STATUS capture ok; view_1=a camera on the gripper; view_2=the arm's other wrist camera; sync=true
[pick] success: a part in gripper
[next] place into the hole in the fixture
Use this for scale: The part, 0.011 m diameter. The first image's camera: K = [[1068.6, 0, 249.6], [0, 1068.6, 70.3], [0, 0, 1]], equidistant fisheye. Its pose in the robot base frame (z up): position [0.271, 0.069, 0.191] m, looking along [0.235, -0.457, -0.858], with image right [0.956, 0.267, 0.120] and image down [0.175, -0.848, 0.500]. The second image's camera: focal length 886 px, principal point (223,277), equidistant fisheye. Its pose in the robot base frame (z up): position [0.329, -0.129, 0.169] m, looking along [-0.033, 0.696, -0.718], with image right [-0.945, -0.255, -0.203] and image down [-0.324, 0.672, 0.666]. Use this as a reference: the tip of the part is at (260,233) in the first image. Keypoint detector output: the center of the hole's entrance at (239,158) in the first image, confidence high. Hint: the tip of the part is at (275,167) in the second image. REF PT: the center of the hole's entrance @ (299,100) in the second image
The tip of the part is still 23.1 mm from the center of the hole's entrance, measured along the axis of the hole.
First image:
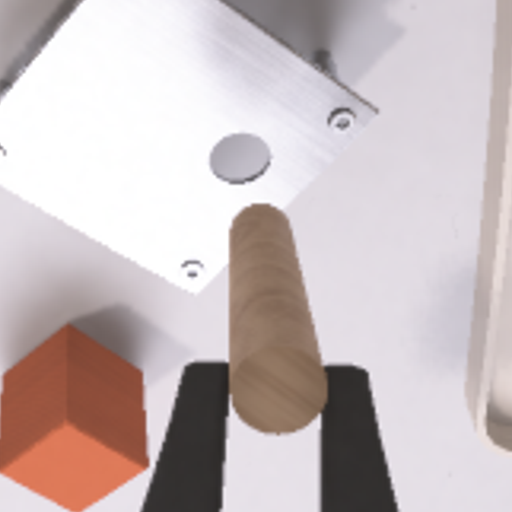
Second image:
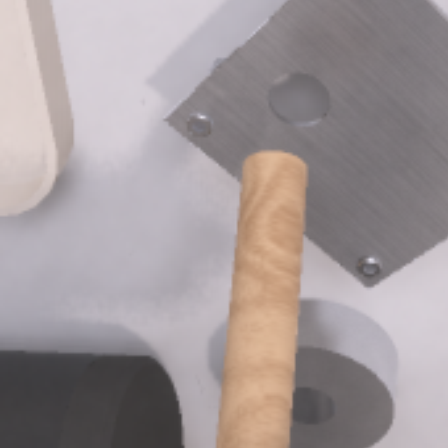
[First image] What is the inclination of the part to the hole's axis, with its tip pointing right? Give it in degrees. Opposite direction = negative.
1
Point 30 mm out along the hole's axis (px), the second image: (274,192)
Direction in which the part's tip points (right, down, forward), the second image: [0.09, -0.92, 0.39]
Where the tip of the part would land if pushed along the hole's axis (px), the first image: (245,158)
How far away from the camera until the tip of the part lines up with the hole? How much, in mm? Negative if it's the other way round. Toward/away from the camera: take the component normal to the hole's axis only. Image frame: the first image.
0
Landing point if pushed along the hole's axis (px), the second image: (294,99)
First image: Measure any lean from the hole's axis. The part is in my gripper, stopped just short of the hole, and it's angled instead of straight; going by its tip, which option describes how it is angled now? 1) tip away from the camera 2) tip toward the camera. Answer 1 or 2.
1
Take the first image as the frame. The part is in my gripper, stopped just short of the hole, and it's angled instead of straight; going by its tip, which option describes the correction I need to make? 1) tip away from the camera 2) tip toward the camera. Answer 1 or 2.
2
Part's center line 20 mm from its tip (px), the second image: (266,274)
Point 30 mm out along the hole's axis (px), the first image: (259,258)
